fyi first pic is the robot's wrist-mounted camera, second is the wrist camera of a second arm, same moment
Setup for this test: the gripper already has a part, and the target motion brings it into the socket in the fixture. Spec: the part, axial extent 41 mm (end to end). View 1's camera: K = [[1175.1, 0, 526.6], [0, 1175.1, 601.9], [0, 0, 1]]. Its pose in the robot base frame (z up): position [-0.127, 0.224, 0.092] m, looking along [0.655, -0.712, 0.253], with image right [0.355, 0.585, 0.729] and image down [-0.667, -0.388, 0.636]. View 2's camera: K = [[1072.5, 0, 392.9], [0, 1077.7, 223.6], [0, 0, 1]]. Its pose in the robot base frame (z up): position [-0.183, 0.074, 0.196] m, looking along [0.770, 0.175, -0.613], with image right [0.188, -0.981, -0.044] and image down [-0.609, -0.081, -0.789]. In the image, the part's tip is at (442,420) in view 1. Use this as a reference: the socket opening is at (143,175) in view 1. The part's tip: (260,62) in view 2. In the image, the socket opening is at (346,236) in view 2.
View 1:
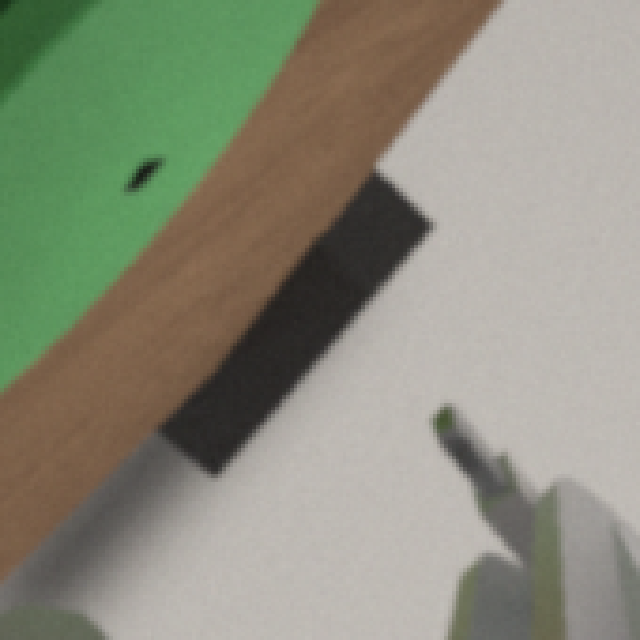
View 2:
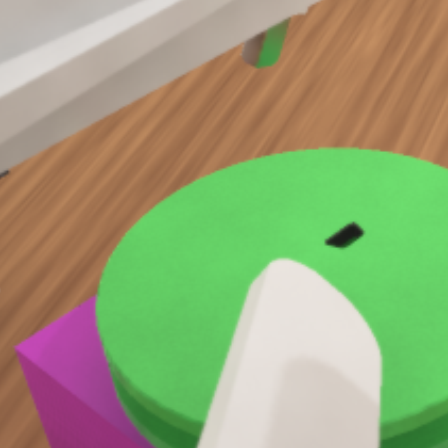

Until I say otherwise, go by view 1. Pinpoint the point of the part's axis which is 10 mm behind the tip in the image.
(491,479)
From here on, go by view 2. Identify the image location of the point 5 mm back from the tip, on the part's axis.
(267,36)
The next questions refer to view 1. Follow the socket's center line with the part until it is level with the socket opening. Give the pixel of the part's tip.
(136,143)
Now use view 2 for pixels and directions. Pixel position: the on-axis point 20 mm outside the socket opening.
(338,153)
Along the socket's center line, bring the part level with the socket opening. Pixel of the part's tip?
(286,256)
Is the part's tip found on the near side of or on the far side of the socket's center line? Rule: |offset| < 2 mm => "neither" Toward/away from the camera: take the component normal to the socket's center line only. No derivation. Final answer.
near side
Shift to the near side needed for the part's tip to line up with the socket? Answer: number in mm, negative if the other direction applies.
-4.0
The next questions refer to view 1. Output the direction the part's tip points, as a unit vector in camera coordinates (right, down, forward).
[-0.54, -0.62, -0.57]
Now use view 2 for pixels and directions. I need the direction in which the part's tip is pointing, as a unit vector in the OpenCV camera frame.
[-0.32, 0.80, 0.51]
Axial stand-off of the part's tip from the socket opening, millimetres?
42.9 mm
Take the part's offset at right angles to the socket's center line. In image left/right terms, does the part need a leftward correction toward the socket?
No
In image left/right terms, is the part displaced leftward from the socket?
Yes
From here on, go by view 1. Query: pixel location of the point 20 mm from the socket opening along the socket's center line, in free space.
(278,297)
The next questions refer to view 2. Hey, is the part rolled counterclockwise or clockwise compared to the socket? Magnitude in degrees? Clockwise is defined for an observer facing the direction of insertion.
0°
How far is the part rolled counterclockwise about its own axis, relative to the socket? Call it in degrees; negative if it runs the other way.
0
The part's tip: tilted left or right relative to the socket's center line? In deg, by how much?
21° left
